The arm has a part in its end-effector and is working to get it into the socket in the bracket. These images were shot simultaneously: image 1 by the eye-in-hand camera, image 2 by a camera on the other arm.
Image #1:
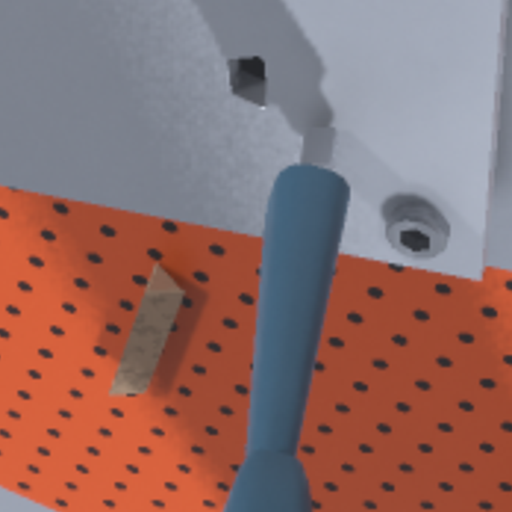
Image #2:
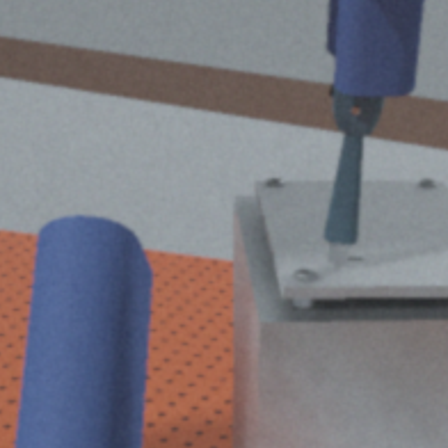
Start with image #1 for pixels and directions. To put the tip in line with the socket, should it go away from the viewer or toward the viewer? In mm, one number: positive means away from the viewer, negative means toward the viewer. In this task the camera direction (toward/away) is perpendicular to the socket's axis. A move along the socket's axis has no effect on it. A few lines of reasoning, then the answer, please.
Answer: Image #1: tip at [316, 145], socket at [247, 81]
Image #2: tip at [337, 261], socket at [352, 258]
Let g be the gap along the axis, d the offset away from image #1's camera, and s the offset to the right in image #1
s ≈ 6.8 mm
In image #1 it looks 2.4 mm out along the axis: 0.76 g + 0.65 d - 0.02 s = 2.4
In image #2 it looks -3.4 mm across the axis (right is positive): -0.99 d - 0.13 s = -3.4
Solving: g = 1.2 mm, d = 2.5 mm
Answer: -2.5

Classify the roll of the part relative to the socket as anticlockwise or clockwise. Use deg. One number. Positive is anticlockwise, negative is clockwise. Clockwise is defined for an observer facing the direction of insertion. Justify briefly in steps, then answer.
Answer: Across its tip, its midline runs from [300, 141] to [331, 149]
Matched to the socket, that would run from [300, 144] to [332, 146]
So it's rolled about 16° clockwise
Answer: -16

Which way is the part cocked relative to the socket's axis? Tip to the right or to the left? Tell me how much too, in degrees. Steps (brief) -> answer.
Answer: Tip at [316, 145]
30 mm back along its center line: [271, 450]
If it were straight, that would be at [207, 455]
The difference has a component of 56.9 px to the right
At about 13.76 px/mm, that's 56.9 / 13.76 = 4.1 mm
Its rear end leans asin(4.1 / 30) = 8° that way, so its tip points to the left
Answer: left, 8 degrees

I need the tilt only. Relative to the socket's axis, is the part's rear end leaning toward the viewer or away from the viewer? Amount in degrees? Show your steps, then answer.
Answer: Tip at [316, 145]
30 mm back along its center line: [271, 450]
If it were straight, that would be at [207, 455]
The difference has a component of 22.2 px toward the viewer
At about 7.21 px/mm, that's 22.2 / 7.21 = 3.1 mm
Its rear end leans asin(3.1 / 30) = 6° that way, so its tip points away from the viewer
Answer: toward, 6 degrees
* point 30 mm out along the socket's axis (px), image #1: [131, 391]
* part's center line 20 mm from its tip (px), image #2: [347, 183]
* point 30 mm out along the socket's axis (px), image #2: [357, 134]
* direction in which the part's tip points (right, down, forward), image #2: [-0.13, 0.86, 0.50]
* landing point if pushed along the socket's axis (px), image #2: [337, 266]
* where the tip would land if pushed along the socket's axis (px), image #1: [319, 134]

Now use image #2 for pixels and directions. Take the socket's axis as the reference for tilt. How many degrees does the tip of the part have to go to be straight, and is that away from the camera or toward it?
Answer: 9°, toward the camera

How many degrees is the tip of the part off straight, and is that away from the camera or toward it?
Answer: 9°, away from the camera
